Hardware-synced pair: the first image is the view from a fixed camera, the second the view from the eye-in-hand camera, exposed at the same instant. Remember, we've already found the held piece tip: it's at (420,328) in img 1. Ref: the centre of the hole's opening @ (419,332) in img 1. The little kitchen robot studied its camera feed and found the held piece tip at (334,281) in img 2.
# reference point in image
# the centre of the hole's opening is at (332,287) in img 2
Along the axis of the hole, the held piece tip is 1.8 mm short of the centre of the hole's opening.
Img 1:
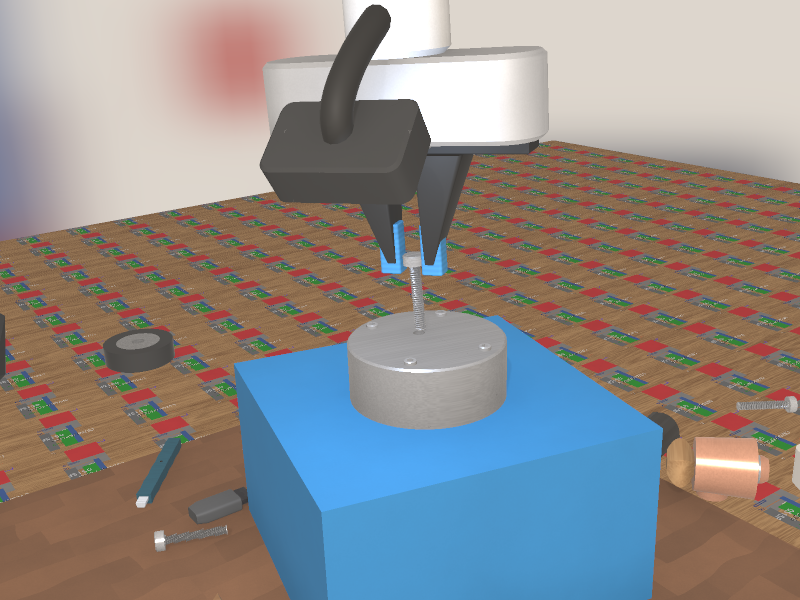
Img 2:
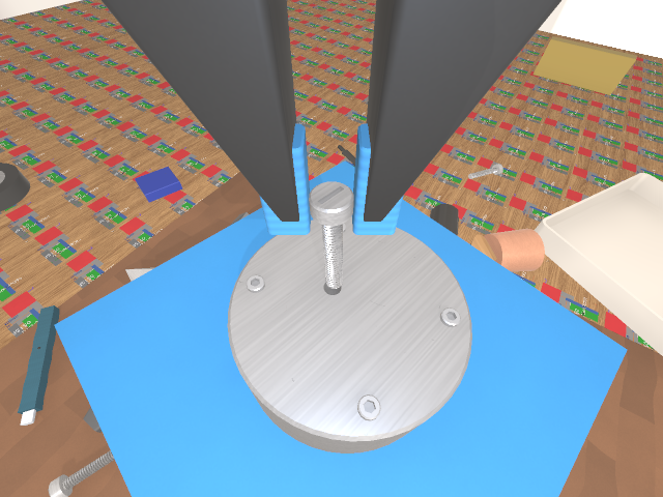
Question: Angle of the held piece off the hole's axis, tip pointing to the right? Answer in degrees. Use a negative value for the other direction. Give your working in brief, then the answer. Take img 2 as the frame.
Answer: Tip at (334,281)
30 mm back along its center line: (332,224)
If it were straight, that would be at (339,224)
The difference has a component of 7.1 px to the left
At about 3.63 px/mm, that's 7.1 / 3.63 = 2.0 mm
Its top leans asin(2.0 / 30) = 4° that way, so its tip points to the right
So: +4
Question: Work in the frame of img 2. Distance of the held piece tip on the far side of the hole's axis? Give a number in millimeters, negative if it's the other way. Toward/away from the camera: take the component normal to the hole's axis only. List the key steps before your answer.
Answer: Img 2: tip at (334,281), hole at (332,287)
Img 1: tip at (420,328), hole at (419,332)
Let g be the gap along the axis, d the offset away from img 2's camera, and s the offset to the right in img 2
s ≈ 0.5 mm
In img 2 it looks 2.0 mm out along the axis: 0.52 g + 0.86 d = 2.0
In img 1 it looks 2.0 mm out along the axis: 0.93 g + 0.34 d - 0.16 s = 2.0
Solving: g = 1.8 mm, d = 1.2 mm
So: +1.2
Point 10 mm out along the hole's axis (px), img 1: (418,314)
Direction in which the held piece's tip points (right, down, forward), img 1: [0.10, 0.94, 0.32]
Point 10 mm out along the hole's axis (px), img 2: (333,271)
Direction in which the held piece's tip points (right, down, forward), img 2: [0.03, 0.61, 0.79]
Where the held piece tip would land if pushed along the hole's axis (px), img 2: (334,284)
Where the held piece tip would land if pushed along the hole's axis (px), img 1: (420,331)
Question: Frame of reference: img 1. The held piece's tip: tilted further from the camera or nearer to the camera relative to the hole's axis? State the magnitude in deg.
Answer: 1° nearer
